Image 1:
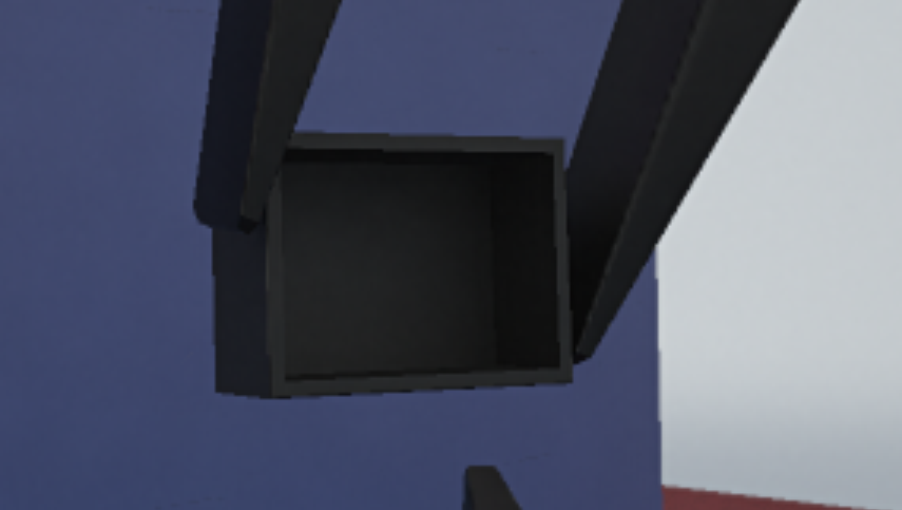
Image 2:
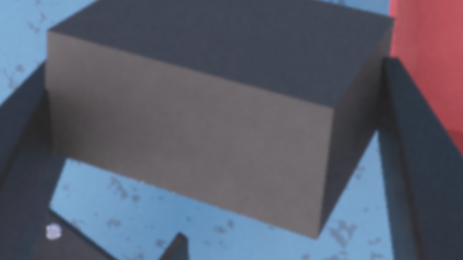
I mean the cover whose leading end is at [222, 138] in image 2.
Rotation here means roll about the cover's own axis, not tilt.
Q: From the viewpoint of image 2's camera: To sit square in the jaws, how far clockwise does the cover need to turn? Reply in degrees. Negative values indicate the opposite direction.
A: -20
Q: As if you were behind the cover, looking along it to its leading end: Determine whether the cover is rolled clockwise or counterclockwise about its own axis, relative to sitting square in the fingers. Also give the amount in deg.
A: Clockwise, 20 degrees
